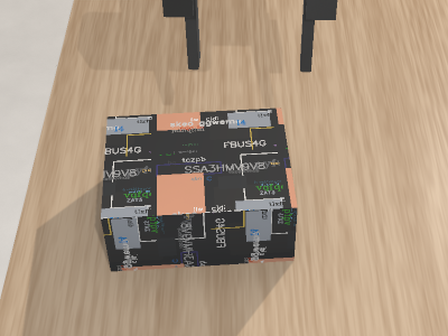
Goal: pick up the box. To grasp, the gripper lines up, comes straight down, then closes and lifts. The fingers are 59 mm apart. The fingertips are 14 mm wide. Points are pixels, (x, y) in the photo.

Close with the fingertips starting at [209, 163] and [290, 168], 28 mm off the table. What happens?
A finger hits the box on the way in.
